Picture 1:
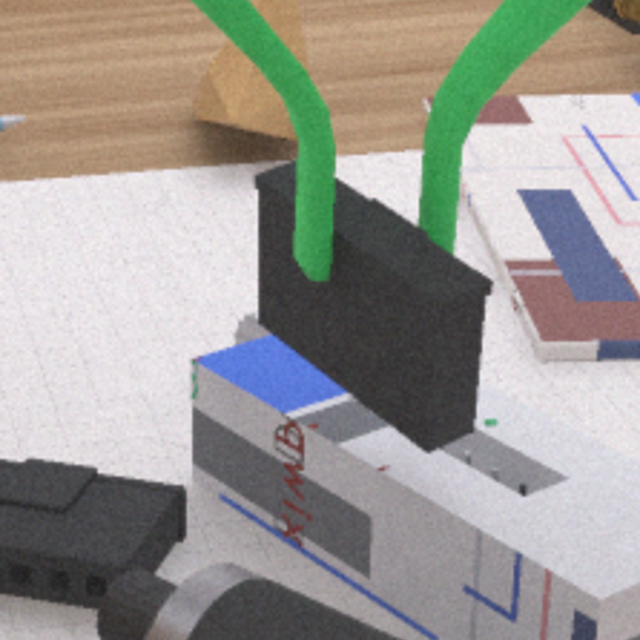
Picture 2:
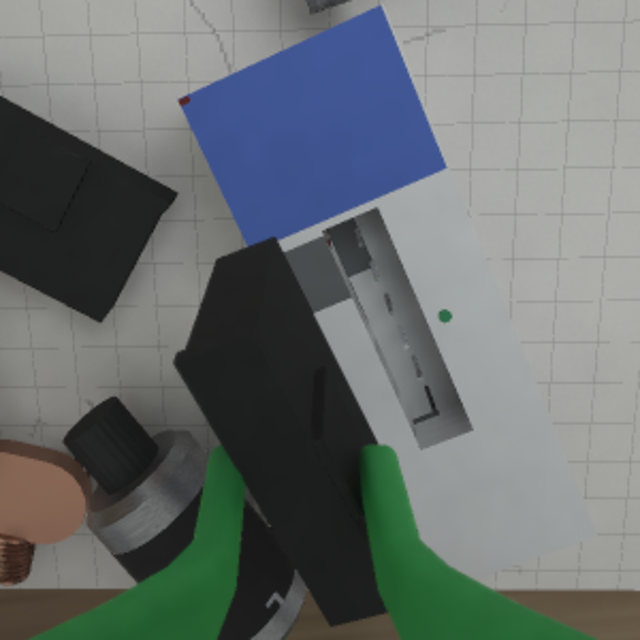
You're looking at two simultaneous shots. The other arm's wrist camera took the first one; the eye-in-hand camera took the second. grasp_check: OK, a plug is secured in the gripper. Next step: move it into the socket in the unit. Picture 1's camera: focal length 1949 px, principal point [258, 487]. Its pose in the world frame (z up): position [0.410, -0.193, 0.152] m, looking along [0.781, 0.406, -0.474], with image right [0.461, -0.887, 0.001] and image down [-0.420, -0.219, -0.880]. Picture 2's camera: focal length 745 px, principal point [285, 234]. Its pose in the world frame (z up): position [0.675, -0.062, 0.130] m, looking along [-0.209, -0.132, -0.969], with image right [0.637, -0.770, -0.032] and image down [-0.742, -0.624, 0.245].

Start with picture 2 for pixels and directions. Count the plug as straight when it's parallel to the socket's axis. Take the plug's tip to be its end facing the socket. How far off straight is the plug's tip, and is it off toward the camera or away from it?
10°, toward the camera

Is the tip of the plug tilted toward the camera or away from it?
toward

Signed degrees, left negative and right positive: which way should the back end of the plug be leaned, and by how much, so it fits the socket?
+4°

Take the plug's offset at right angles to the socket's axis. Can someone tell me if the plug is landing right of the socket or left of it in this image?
It's landing left of it.

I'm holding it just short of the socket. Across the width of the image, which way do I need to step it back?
To the right.

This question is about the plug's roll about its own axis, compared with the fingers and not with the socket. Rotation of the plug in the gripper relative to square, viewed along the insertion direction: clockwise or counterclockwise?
Counterclockwise

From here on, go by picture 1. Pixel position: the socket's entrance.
[454, 436]

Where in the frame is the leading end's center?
[362, 377]

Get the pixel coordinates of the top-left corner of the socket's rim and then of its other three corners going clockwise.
[346, 397], [391, 383], [570, 478], [524, 496]

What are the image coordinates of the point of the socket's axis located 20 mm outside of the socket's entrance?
[460, 311]

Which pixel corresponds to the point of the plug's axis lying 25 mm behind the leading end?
[368, 227]

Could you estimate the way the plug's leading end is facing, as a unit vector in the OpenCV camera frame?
[0.00, 0.78, 0.63]

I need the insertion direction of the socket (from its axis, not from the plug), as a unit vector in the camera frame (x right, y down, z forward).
[0.00, 0.88, 0.47]

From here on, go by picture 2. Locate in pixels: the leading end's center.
[306, 363]

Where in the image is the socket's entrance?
[400, 333]

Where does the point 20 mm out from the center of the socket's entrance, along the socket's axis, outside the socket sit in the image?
[418, 392]

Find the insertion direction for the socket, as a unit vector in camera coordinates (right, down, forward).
[0.03, -0.24, 0.97]

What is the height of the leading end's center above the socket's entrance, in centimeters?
1.11 cm

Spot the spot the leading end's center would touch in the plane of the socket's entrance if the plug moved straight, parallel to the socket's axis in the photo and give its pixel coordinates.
[306, 333]

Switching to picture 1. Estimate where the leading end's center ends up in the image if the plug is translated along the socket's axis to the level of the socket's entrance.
[360, 446]
